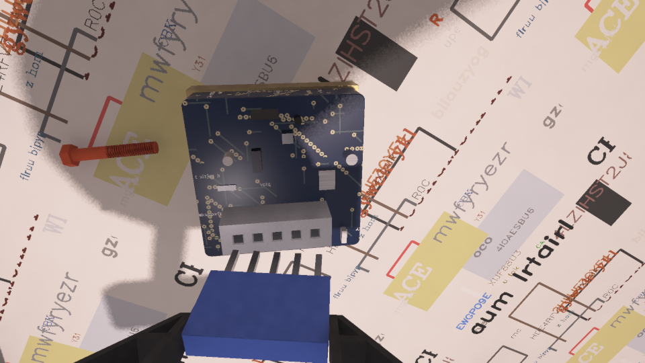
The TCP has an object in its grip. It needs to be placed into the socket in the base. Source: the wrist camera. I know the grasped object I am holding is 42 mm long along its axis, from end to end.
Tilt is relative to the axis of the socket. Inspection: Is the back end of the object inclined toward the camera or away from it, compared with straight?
The back end is inclined 4° away from the camera.

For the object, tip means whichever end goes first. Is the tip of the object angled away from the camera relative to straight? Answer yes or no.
no

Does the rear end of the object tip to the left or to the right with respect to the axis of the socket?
Left

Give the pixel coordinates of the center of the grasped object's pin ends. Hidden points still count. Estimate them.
(277, 254)

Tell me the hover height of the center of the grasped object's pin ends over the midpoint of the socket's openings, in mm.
13 mm

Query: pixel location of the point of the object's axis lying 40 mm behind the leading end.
(256, 343)

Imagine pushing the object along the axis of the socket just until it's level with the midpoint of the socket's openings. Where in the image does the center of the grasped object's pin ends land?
(276, 236)

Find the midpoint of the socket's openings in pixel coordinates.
(277, 236)

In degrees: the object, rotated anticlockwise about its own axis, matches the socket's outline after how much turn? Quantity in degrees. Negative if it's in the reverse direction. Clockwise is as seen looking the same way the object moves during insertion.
2

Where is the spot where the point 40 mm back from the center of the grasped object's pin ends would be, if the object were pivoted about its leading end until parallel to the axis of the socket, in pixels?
(280, 334)

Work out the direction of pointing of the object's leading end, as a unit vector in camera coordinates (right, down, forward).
[0.04, -0.46, 0.89]

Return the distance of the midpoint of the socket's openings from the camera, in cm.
15.4 cm
